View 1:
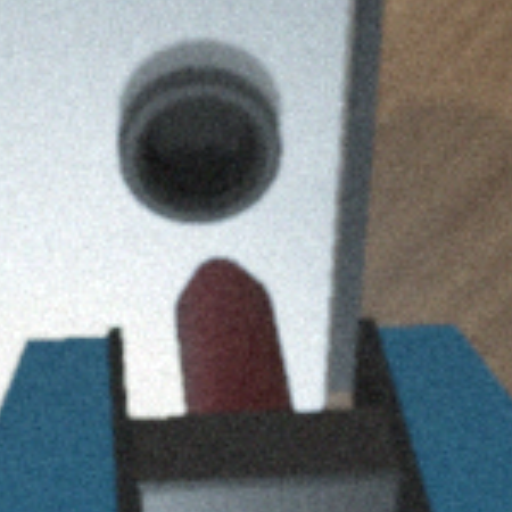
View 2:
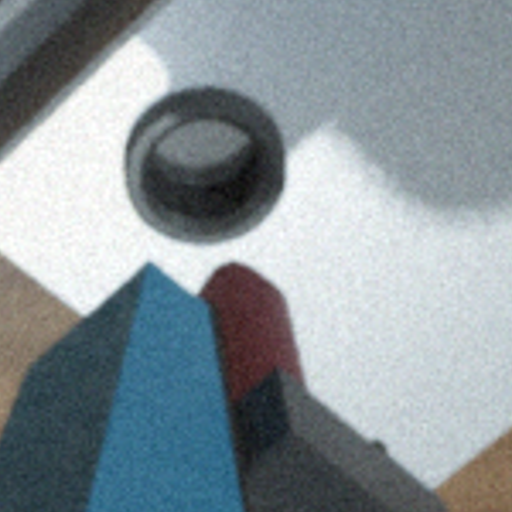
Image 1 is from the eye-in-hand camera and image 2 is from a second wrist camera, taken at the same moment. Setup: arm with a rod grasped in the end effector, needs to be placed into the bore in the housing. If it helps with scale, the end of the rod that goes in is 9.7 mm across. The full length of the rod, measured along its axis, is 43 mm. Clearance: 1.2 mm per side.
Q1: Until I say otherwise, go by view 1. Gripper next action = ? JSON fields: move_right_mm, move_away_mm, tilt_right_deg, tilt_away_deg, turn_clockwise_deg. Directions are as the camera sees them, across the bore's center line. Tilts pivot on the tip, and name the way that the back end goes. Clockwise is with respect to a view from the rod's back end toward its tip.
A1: {"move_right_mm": 0.2, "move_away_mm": -1.0, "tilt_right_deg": 0, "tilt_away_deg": 0, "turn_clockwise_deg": 0}
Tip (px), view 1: [218, 278]
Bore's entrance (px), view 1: [200, 156]
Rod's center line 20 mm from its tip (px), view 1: [237, 401]
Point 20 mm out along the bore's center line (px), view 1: [216, 252]
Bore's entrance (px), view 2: [206, 176]
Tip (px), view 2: [232, 283]
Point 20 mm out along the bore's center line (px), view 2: [222, 271]
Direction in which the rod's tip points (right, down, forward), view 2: [-0.11, -0.50, 0.86]
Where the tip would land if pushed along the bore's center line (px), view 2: [213, 170]
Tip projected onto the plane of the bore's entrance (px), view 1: [200, 164]
